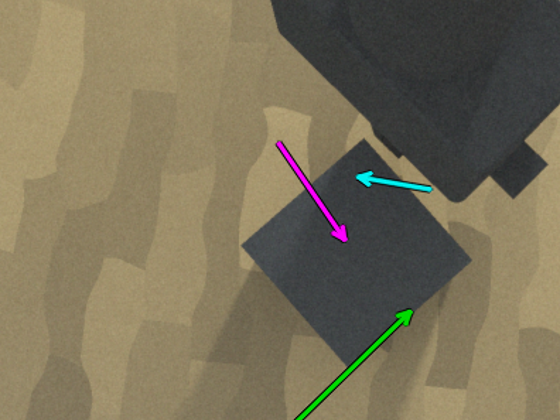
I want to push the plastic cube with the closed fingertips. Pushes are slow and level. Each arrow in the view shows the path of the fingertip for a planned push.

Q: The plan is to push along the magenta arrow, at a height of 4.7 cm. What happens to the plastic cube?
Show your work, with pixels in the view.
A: The push goes from [279, 143] to [344, 239].
In the view, it goes mostly down.
The center of mass is at [356, 258].
The push's line passes through the center of mass.
Pushing down, through the center of mass, slides it with almost no turn.
Answer: It slides along with almost no turn.
